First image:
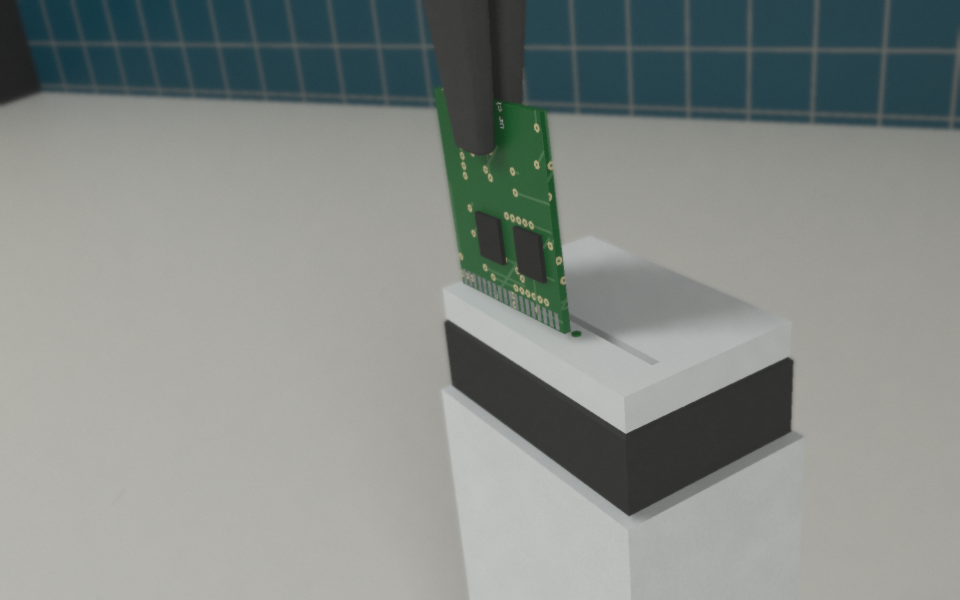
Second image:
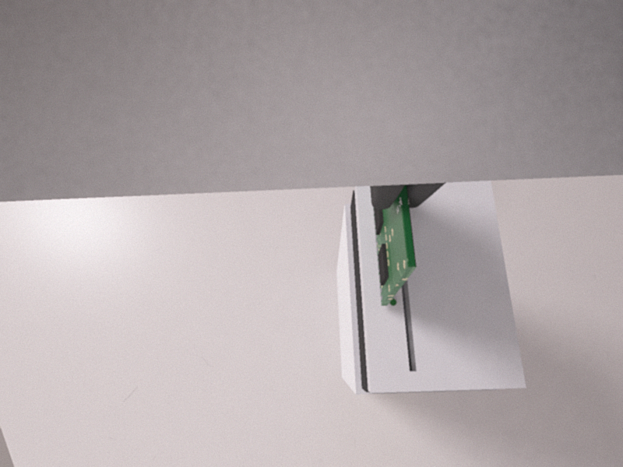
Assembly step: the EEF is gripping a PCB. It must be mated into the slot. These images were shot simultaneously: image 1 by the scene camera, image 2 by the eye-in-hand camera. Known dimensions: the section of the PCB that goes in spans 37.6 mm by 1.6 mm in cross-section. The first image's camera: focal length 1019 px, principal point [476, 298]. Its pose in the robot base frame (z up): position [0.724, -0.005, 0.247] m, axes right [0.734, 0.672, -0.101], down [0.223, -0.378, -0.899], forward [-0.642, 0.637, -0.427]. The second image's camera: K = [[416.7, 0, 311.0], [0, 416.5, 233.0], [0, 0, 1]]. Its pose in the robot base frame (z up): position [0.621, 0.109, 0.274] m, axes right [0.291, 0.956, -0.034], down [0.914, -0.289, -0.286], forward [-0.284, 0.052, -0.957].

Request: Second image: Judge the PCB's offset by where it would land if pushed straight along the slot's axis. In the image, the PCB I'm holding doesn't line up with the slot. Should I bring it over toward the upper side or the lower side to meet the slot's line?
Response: lower
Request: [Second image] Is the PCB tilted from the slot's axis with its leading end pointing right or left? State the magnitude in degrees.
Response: 1° right
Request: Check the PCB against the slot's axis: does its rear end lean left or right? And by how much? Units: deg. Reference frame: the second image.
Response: 1° left
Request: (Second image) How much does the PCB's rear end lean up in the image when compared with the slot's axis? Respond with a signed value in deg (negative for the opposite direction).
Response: +2
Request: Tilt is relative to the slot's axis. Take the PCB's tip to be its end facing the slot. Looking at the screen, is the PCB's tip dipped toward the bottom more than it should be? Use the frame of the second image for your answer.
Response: Yes
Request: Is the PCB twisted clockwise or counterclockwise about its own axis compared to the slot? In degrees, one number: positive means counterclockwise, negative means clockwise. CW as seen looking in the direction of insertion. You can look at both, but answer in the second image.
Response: 0
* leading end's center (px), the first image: [513, 306]
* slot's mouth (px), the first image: [591, 328]
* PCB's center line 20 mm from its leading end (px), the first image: [501, 215]
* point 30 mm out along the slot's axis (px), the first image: [582, 184]
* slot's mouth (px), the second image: [406, 301]
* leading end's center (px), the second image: [378, 242]
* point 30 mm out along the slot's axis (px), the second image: [431, 283]
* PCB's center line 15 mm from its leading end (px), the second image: [384, 224]
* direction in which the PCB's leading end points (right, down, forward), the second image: [0.05, 0.33, 0.94]
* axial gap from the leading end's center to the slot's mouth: 1.0 mm
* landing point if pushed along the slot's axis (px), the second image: [378, 243]
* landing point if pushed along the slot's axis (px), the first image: [513, 310]
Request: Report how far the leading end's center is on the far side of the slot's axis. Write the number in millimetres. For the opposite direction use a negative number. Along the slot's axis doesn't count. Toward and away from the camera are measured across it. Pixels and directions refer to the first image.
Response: +10.8
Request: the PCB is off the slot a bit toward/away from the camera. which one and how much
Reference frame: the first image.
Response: away, 10.8 mm
